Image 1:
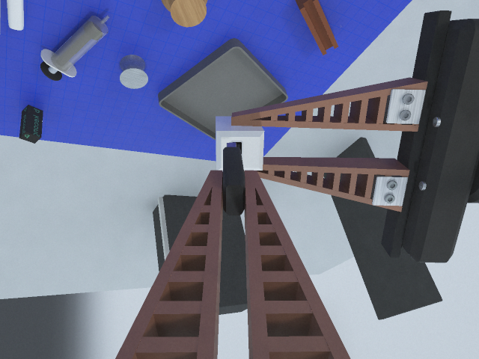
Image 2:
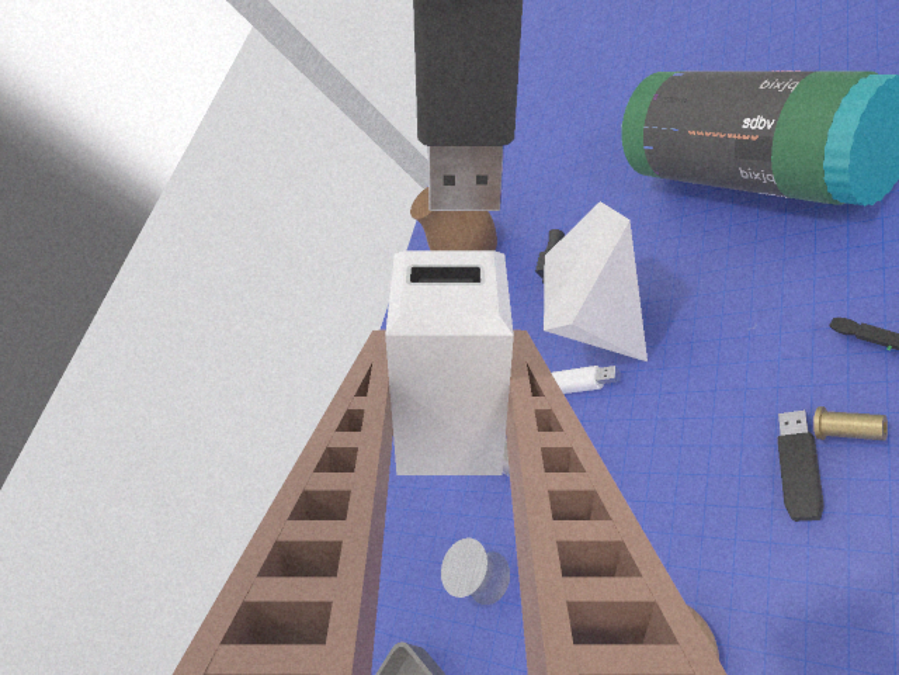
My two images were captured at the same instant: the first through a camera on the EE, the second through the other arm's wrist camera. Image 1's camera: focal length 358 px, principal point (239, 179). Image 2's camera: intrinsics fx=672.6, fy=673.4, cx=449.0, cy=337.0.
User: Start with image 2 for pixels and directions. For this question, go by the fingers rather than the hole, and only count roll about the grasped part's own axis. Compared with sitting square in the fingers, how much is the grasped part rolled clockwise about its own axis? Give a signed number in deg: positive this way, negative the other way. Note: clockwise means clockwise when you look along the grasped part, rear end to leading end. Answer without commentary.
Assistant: 0
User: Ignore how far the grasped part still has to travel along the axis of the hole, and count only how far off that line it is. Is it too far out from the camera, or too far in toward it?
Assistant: Too far out from the camera, 3.4 mm.
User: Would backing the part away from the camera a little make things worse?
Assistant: Yes
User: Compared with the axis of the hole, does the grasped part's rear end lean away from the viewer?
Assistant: Yes
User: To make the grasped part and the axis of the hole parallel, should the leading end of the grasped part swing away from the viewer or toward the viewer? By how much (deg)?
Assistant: Away, 2 deg
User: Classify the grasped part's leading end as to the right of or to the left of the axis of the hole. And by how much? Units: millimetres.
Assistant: Right, 3.3 mm
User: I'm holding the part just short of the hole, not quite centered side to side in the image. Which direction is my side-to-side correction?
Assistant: Leftward.
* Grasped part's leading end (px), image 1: (231, 154)
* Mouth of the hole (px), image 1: (236, 154)
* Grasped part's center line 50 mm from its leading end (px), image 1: (234, 199)
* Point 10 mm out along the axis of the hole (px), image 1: (238, 160)
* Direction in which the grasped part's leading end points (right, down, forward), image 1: [-0.04, -0.36, 0.93]
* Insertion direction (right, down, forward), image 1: [-0.08, -0.36, 0.93]
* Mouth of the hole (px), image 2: (445, 274)
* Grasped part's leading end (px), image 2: (464, 205)
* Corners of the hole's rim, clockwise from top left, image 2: (411, 266), (480, 266), (481, 283), (409, 283)
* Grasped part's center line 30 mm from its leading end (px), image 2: (467, 14)
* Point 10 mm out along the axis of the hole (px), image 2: (445, 226)
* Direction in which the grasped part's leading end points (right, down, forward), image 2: [0.00, 0.78, 0.63]
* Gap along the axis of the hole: 12.0 mm
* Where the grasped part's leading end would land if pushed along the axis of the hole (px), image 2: (463, 264)
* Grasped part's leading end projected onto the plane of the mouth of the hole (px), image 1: (230, 147)
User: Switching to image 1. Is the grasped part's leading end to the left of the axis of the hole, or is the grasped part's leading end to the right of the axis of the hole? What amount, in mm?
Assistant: Left, 2.6 mm
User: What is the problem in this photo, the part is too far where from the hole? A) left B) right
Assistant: A
